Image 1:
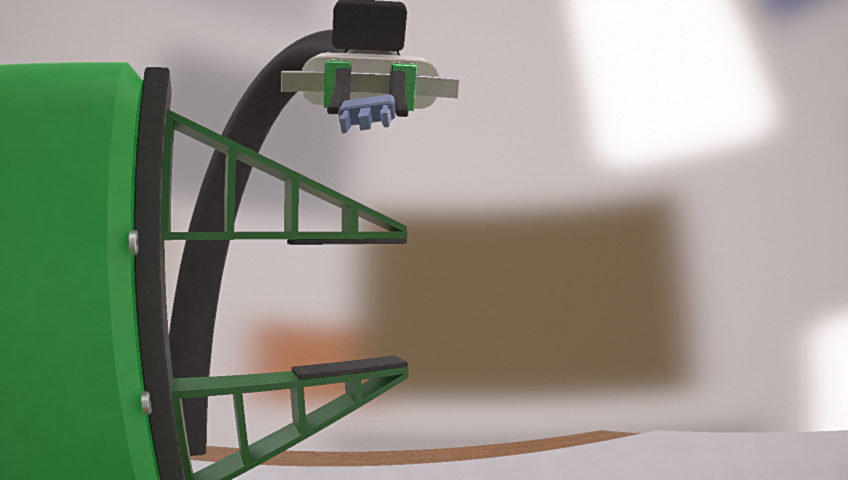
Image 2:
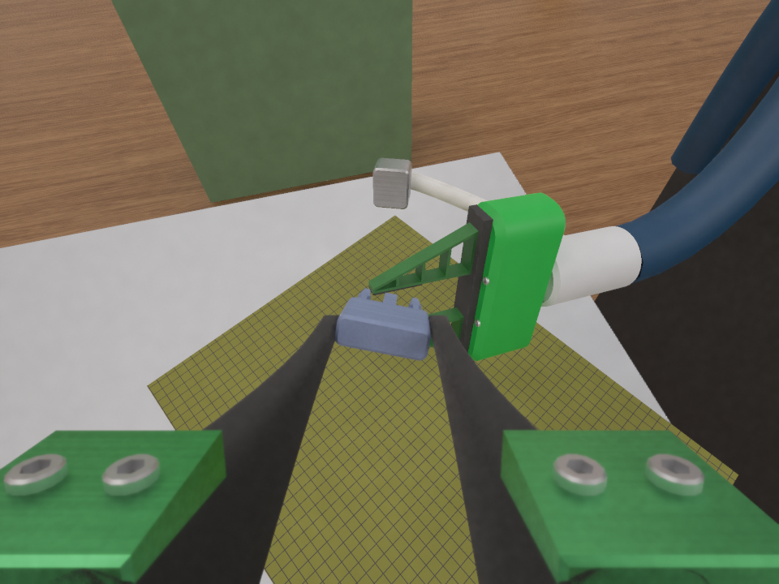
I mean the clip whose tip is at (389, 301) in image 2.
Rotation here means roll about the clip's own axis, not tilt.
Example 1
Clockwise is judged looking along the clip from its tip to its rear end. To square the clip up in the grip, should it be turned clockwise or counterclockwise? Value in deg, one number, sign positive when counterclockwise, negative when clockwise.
-11
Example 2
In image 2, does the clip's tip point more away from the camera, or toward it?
away
